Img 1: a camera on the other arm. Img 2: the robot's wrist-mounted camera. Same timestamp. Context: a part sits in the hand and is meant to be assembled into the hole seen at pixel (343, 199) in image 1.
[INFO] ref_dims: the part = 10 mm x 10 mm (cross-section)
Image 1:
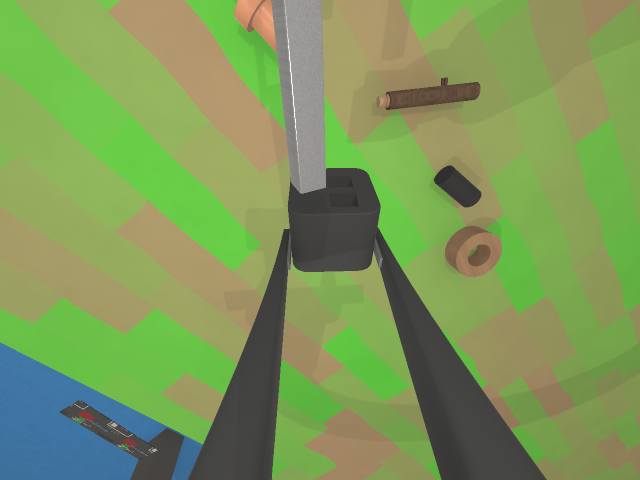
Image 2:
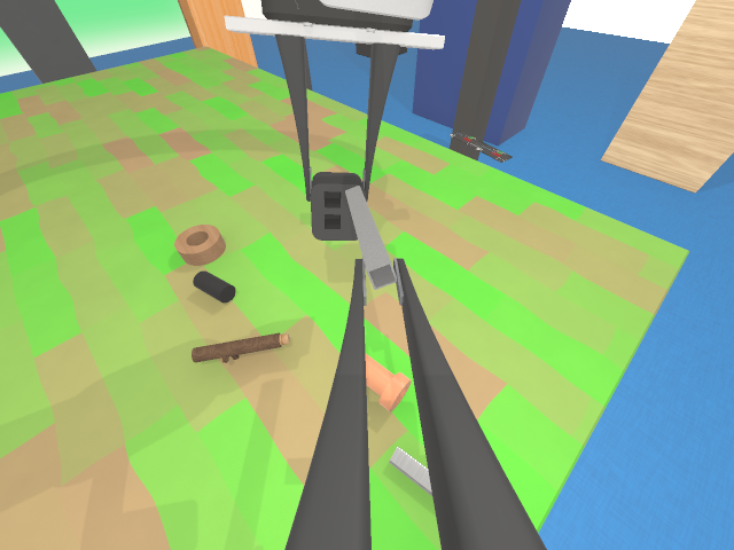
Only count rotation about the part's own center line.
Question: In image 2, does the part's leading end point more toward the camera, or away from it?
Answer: Away

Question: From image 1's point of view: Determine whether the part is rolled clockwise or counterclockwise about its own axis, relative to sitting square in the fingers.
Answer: Counterclockwise

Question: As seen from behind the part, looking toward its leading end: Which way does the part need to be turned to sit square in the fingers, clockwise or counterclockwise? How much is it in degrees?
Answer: 20° clockwise
